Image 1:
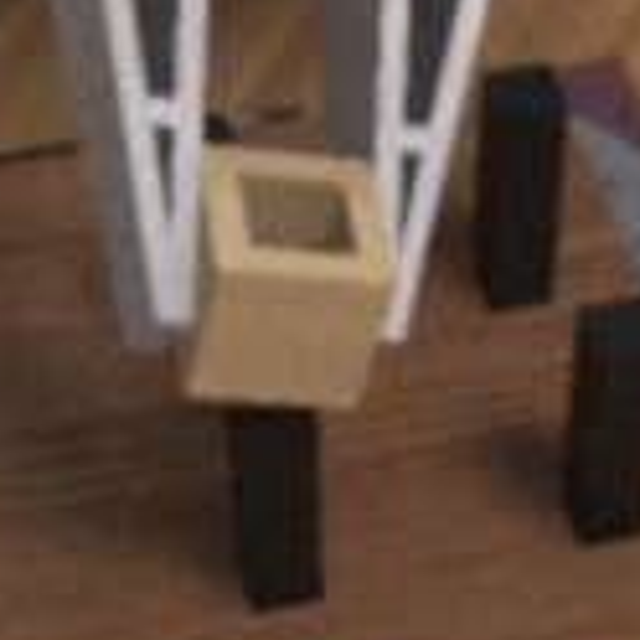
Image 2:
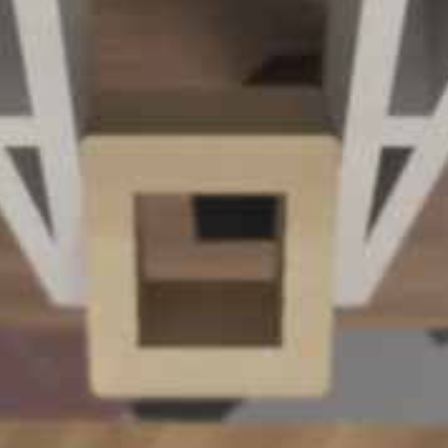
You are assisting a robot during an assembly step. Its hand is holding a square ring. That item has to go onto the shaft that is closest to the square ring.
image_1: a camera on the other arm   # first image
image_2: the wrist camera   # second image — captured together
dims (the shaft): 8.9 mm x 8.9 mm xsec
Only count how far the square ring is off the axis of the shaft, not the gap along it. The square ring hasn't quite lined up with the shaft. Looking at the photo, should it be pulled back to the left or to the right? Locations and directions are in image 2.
It should be pulled back to the right.
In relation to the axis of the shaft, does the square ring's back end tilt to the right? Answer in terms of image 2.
Yes
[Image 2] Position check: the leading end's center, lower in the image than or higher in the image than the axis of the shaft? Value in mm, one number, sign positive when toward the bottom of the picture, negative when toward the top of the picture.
-0.3
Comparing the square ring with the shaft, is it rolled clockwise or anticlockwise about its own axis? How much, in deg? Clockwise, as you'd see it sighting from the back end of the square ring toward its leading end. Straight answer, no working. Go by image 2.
5 degrees clockwise
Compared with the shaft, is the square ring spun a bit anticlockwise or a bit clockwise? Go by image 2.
clockwise
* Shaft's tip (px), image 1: (269, 391)
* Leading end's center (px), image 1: (260, 341)
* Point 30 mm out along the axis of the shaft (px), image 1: (257, 185)
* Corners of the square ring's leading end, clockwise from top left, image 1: (164, 274), (331, 288), (357, 410), (183, 398)
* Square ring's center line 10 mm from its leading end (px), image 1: (280, 271)
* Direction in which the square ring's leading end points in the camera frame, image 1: [-0.28, 0.63, 0.72]
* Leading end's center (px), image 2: (210, 210)
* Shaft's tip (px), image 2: (239, 188)
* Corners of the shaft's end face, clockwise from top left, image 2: (185, 135), (285, 131), (291, 240), (195, 242)
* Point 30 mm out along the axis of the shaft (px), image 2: (139, 302)
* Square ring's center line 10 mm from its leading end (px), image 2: (210, 243)
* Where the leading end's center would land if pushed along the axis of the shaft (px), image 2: (232, 185)
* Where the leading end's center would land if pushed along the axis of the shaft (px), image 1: (263, 390)
